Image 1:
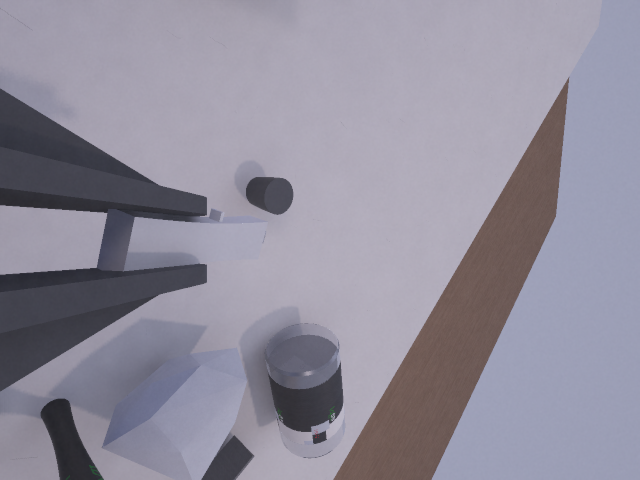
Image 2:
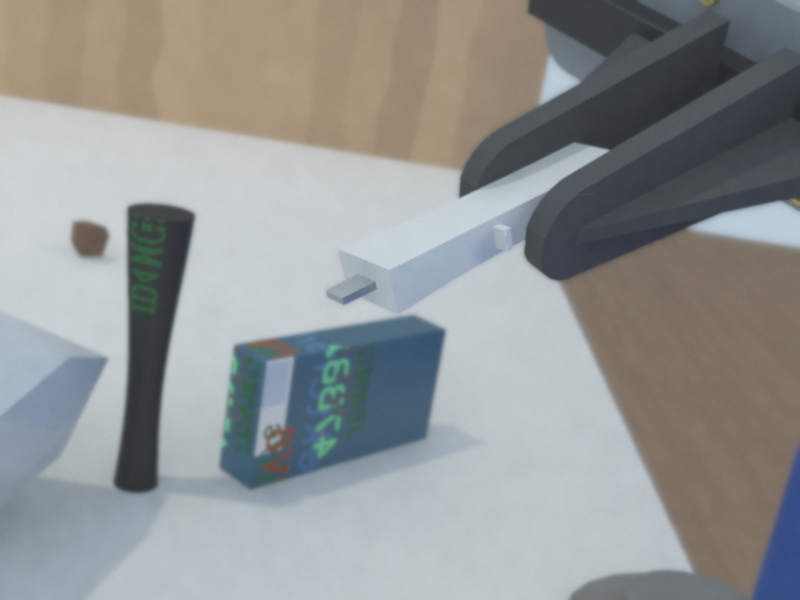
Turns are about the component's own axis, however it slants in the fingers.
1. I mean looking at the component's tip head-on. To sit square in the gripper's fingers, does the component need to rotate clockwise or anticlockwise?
clockwise

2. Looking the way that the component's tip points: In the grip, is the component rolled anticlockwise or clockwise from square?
clockwise

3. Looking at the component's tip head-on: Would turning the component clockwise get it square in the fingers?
yes
